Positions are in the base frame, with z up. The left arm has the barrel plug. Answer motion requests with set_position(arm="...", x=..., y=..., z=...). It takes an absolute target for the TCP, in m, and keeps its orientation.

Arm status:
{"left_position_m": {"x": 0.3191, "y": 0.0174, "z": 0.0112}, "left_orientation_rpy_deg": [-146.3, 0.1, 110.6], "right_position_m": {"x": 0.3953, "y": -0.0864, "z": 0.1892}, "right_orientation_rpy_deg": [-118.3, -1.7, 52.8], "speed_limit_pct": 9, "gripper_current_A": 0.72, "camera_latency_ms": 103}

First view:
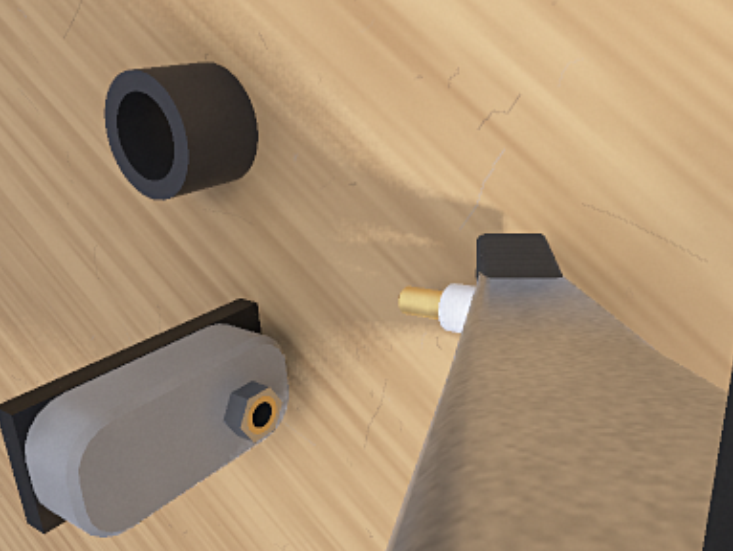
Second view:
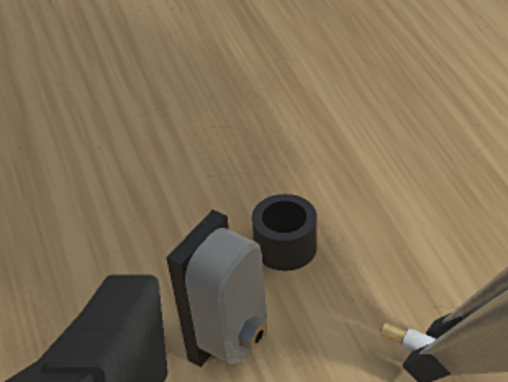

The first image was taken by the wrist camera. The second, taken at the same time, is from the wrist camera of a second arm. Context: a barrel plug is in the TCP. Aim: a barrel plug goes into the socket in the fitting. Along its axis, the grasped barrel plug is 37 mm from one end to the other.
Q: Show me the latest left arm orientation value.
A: [-146.3, 0.1, 110.6]

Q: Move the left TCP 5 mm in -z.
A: set_position(arm="left", x=0.3191, y=0.0174, z=0.0062)
